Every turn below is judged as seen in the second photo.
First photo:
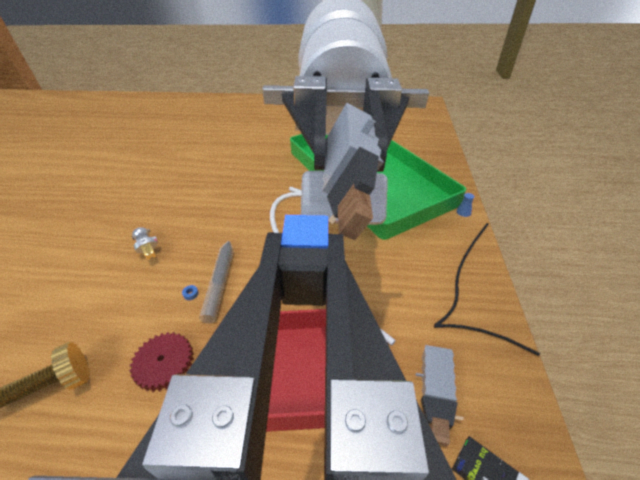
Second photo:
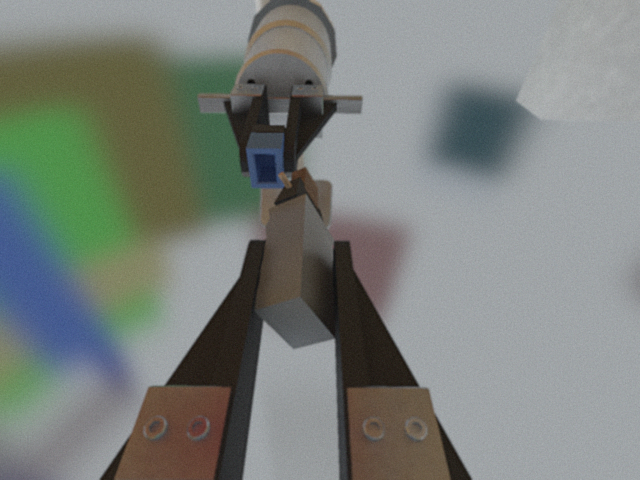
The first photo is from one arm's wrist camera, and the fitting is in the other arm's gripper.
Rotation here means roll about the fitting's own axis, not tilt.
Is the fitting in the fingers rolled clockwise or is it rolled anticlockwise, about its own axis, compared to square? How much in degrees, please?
Anticlockwise, 26°
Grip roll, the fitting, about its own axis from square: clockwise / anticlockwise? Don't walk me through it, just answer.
Anticlockwise
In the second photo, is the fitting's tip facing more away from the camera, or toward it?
Away
